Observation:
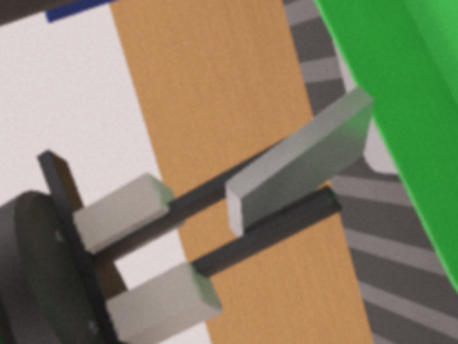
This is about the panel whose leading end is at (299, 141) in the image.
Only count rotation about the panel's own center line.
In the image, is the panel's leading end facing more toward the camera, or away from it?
toward
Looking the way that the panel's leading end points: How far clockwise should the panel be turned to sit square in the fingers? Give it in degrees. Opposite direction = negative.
-16
